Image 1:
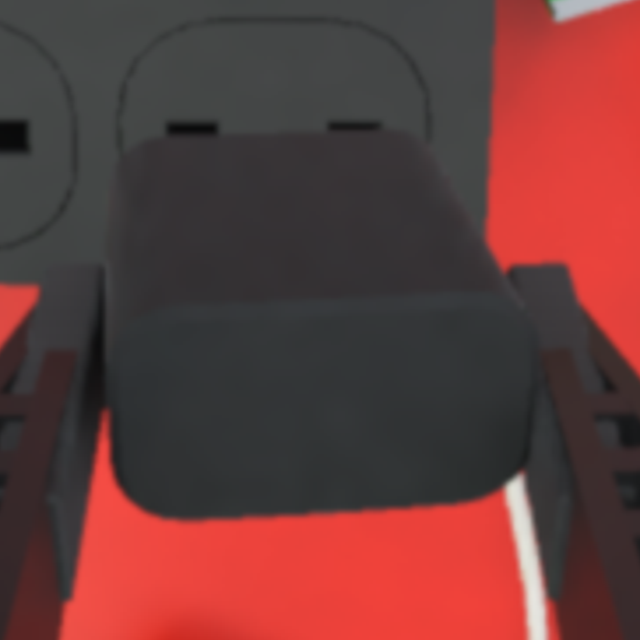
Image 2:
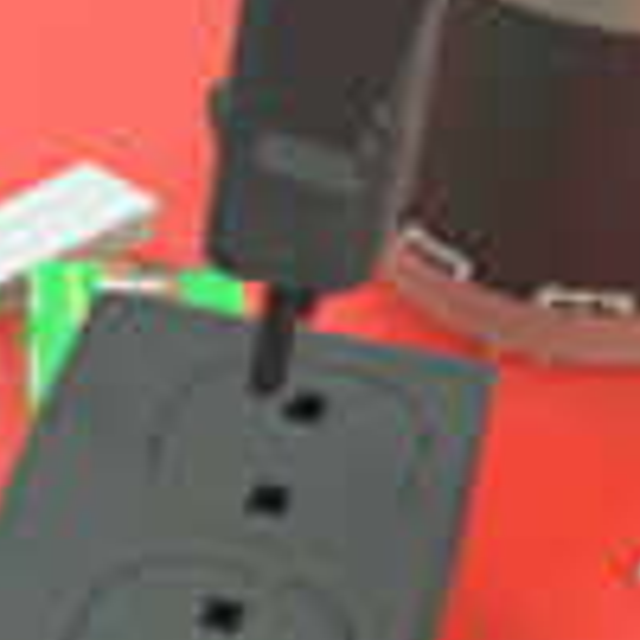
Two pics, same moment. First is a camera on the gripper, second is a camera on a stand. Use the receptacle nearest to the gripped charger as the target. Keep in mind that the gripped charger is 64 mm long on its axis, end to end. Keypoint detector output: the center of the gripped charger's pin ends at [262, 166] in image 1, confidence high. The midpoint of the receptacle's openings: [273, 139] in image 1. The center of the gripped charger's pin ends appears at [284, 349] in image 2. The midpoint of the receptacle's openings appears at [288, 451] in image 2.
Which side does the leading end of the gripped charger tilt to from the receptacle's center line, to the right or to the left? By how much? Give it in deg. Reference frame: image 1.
left, 6°

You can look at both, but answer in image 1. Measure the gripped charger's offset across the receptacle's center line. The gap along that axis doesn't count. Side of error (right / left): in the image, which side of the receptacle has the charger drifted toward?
Left

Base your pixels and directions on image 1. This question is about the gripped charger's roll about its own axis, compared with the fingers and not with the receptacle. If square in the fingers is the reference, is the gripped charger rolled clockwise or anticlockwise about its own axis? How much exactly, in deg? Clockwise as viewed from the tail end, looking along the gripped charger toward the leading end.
0°
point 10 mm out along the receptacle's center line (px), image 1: [273, 165]
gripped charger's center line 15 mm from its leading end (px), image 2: [301, 247]
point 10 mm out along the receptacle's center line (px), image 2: [297, 390]
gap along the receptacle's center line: 16.8 mm
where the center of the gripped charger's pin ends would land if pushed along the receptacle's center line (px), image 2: [268, 452]
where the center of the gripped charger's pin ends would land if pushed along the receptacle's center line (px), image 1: [265, 123]

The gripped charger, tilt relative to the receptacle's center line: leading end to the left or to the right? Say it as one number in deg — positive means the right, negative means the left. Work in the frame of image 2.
-1
